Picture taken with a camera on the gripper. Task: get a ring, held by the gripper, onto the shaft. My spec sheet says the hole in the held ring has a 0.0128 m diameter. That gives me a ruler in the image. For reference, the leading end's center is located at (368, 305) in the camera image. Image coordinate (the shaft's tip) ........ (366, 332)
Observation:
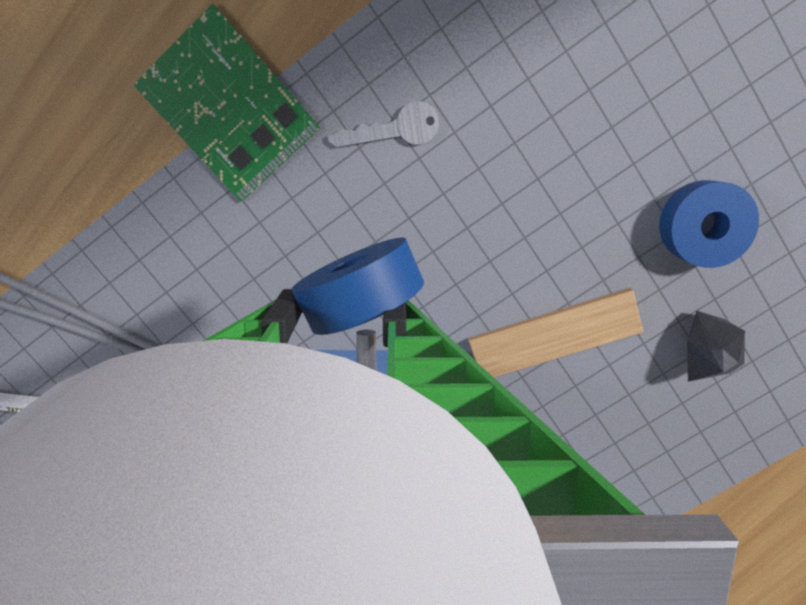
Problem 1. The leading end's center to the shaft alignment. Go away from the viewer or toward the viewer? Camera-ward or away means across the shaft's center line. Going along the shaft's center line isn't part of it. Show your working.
Leading end at (368, 305), shaft at (366, 332)
Gap along the axis ≈ 7.4 mm
Pushed straight on, it lands at (368, 328)
Its miss has a component of 3.5 px away from the viewer
Scale that way ≈ 0.99 px/mm
Offset = 3.5 / 0.99 = 3.5 mm
Answer: Toward
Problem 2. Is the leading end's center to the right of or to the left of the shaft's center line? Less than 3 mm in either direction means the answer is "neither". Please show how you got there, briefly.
Leading end at (368, 305), shaft at (366, 332)
Gap along the axis ≈ 7.4 mm
Pushed straight on, it lands at (368, 328)
Its miss has a component of 2.6 px to the right
Scale that way ≈ 3.24 px/mm
Offset = 2.6 / 3.24 = 0.8 mm
Answer: neither
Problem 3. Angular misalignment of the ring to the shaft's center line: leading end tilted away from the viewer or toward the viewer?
Toward
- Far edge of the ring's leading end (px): (368, 292)
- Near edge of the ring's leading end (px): (367, 322)
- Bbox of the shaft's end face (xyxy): [355, 329, 376, 335]
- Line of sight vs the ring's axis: 77°
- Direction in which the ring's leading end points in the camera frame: [0.39, 0.89, 0.24]
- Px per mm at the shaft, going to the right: 3.3
